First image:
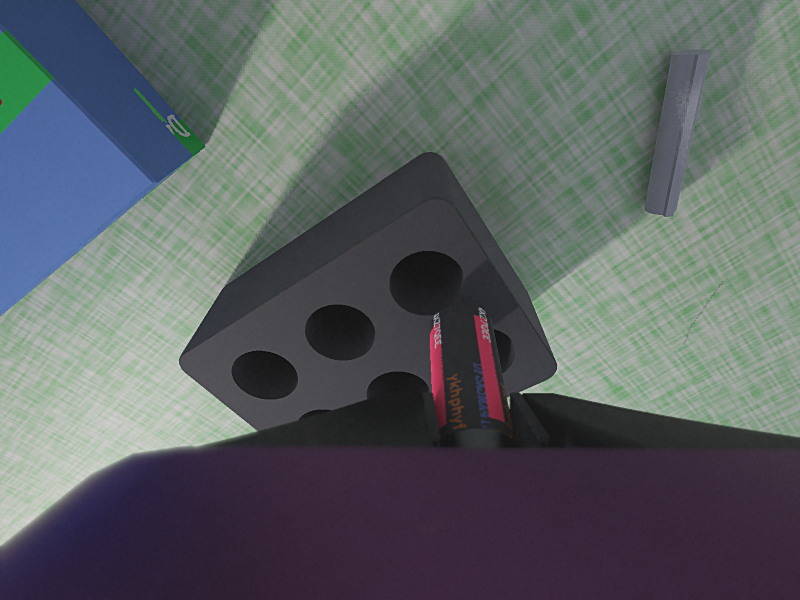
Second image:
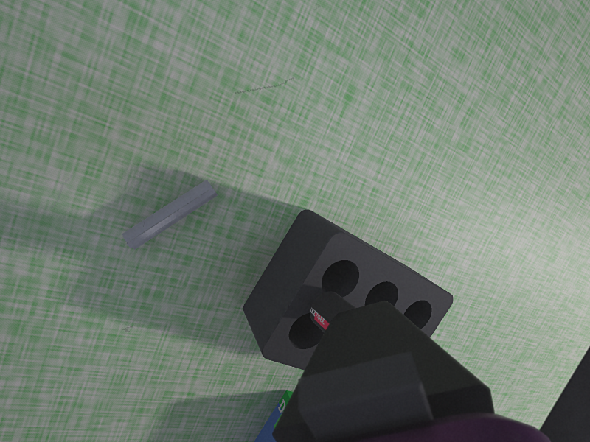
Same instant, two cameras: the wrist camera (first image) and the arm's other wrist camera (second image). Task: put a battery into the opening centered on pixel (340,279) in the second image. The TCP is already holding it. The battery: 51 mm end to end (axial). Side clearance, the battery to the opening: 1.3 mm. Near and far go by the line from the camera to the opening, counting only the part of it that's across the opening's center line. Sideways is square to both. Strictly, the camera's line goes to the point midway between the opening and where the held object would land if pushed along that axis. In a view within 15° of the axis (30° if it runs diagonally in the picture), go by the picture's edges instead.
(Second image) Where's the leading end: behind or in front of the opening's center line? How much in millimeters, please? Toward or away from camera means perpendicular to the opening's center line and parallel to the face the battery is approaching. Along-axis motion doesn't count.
behind, 2.6 mm
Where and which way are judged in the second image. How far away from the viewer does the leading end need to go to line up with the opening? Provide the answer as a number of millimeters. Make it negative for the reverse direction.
-2.6
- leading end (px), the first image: (460, 326)
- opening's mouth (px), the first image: (480, 355)
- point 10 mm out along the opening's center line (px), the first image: (486, 384)
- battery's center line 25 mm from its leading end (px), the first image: (471, 419)
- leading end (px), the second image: (325, 307)
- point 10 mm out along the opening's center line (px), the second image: (353, 291)
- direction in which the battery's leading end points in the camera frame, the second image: [-0.47, -0.24, 0.85]
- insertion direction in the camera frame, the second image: [-0.36, -0.30, 0.88]
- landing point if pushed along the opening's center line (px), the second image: (322, 304)
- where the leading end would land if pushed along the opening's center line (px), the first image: (459, 319)
